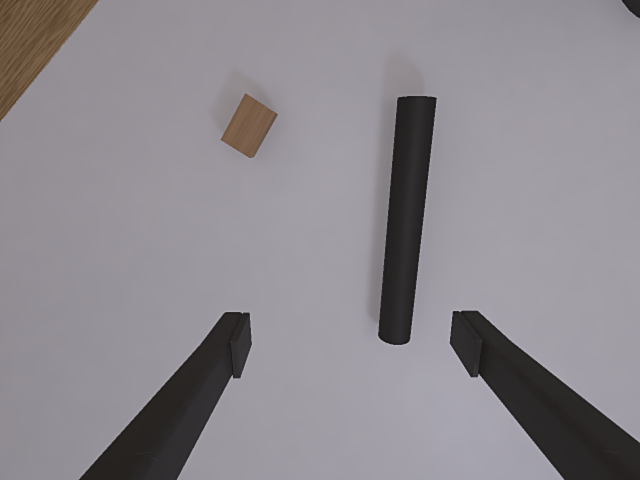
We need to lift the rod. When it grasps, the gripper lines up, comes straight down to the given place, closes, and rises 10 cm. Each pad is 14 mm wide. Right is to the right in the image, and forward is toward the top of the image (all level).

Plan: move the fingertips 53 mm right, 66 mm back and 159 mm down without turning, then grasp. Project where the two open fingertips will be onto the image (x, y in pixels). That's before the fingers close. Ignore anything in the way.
[353, 301] and [440, 300]

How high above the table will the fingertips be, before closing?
9 mm

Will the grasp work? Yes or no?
Yes
